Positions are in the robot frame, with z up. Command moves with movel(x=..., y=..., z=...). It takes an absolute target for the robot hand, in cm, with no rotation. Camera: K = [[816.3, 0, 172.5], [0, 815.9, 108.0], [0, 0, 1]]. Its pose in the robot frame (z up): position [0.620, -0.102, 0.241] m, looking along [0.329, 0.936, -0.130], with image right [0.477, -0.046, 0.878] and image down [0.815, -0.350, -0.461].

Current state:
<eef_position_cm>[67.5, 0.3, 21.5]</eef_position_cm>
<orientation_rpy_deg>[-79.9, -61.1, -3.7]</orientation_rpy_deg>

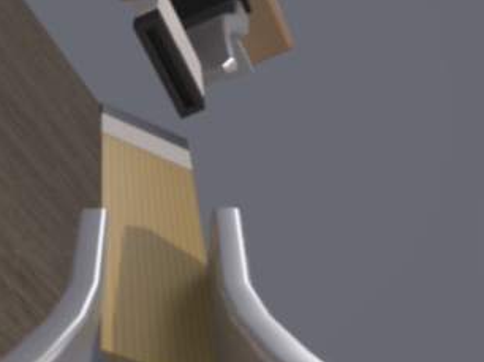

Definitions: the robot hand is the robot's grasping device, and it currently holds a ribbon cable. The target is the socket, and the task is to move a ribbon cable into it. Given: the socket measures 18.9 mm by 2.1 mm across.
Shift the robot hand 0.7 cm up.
movel(x=67.5, y=0.3, z=22.2)
